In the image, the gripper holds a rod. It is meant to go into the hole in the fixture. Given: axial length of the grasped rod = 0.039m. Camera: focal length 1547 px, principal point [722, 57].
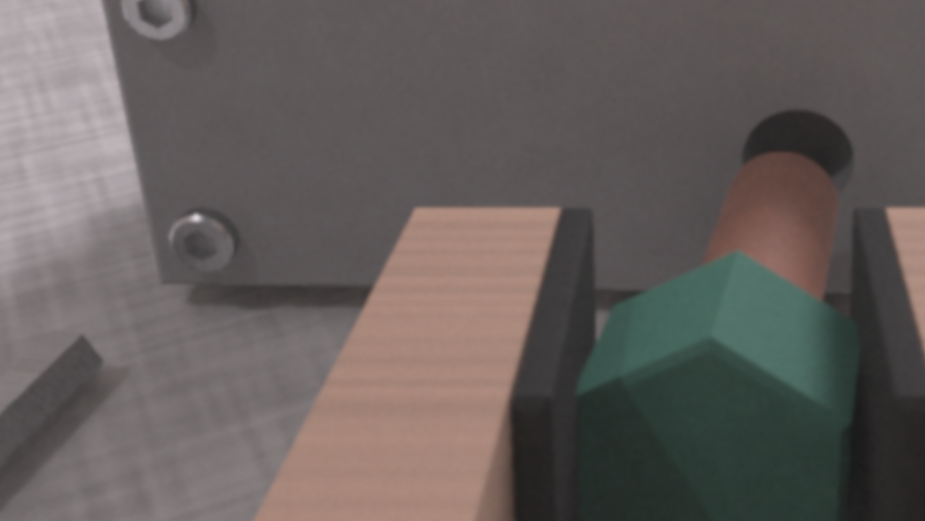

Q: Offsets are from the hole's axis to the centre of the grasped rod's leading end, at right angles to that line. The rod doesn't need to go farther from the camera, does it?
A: No, it doesn't.

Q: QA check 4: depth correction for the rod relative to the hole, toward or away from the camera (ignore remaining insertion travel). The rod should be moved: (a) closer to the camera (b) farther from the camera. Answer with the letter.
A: a

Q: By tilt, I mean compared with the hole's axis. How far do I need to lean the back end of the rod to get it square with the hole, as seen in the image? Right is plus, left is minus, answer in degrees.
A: 4.4°

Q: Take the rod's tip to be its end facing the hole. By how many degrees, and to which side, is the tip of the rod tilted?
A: 4.4° to the right

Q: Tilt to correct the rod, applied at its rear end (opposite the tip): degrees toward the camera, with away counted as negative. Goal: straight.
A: -6.7°

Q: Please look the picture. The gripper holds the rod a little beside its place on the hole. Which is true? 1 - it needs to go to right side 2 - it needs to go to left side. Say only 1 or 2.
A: 1

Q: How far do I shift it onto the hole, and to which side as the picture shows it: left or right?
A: 1.0 mm to the right
